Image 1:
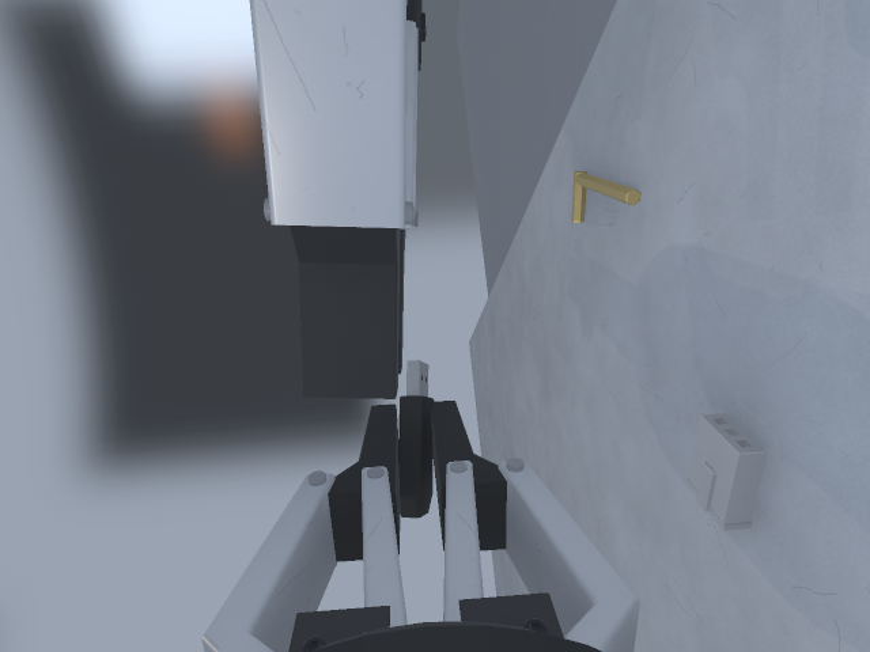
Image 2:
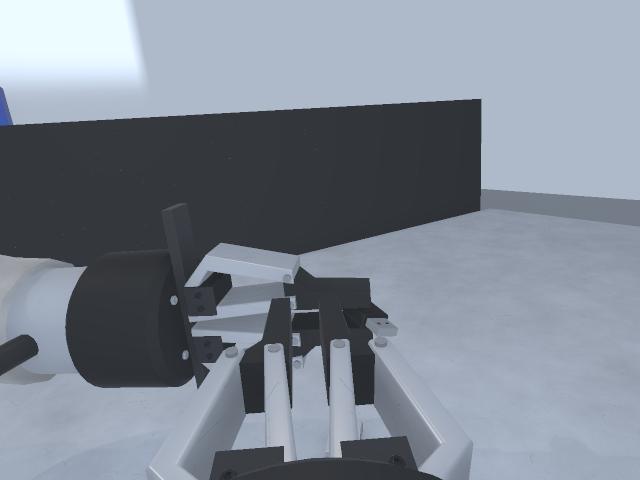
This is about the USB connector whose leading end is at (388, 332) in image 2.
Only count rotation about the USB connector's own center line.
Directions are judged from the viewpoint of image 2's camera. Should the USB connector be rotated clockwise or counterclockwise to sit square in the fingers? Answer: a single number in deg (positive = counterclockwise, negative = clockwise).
16.6

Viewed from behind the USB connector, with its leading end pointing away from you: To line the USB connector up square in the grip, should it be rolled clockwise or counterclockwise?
Clockwise

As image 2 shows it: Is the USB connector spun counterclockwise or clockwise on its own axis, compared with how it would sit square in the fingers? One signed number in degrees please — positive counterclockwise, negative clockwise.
-16.6
